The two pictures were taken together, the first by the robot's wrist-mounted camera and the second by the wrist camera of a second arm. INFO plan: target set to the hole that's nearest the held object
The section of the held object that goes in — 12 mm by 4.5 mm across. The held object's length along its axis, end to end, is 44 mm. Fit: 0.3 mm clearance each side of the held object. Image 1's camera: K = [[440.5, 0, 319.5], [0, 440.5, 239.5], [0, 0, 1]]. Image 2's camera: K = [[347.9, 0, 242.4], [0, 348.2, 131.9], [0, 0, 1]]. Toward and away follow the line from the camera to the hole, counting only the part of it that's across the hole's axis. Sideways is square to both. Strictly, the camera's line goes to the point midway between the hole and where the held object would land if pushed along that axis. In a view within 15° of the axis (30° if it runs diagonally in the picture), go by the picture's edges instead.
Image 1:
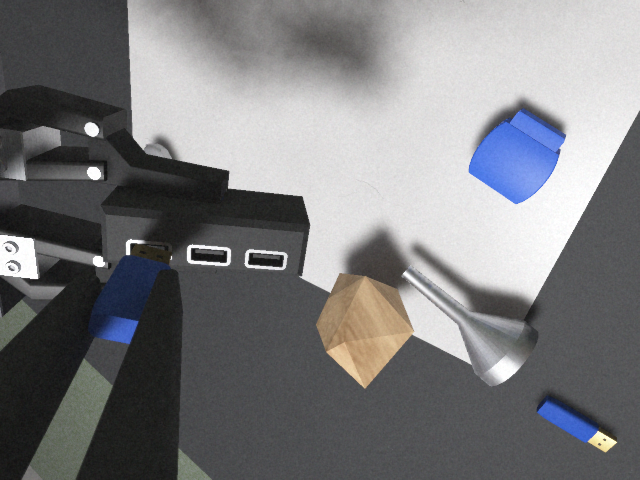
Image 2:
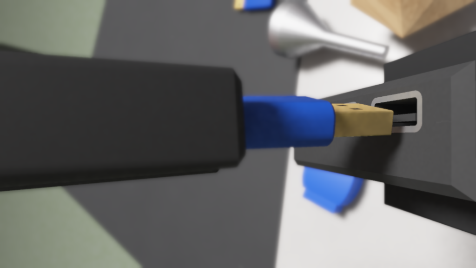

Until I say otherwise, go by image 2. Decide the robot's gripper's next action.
Tilt the held object's back end 2 deg toward the top of the picture, pivoting on its tip. Turn it 12 deg counterclockwise, as seen from its back end. Move the held object 1.0 mm toward the top of the picture and 1.8 mm to the near side. Then guide it straight in.
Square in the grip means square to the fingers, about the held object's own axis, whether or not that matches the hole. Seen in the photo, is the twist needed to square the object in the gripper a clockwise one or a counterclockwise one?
It's a counterclockwise twist.
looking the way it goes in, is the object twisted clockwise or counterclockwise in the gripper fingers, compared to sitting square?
clockwise
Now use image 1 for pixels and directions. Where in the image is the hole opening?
(149, 250)
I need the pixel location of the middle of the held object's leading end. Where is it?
(153, 253)
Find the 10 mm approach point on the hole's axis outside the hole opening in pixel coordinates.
(142, 264)
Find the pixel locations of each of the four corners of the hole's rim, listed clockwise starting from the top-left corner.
(129, 242), (168, 245), (168, 258), (130, 255)
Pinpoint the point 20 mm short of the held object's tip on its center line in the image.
(140, 281)
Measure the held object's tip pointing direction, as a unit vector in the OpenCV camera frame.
[-0.15, -0.40, 0.91]
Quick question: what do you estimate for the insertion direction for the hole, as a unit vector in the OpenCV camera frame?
[-0.13, -0.43, 0.90]
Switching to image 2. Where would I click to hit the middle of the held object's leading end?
(374, 118)
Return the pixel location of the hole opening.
(394, 113)
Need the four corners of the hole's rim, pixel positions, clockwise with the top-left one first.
(374, 103), (417, 96), (417, 125), (374, 127)
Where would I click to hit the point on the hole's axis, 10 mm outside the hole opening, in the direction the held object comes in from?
(347, 112)
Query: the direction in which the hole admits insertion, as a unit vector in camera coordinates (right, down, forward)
[0.97, 0.01, 0.23]
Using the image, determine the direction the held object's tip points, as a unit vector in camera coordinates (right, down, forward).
[0.98, -0.03, 0.21]
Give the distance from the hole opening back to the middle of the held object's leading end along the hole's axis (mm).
3.1
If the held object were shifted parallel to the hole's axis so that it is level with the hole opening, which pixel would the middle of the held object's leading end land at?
(387, 118)
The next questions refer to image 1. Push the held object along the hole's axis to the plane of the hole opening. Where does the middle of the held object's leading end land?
(155, 249)
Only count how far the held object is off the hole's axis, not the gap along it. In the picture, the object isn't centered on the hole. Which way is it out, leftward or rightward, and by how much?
Rightward, 1.4 mm
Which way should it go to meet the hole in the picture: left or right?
Left
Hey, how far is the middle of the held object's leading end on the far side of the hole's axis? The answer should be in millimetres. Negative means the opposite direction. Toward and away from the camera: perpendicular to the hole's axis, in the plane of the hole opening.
-1.5
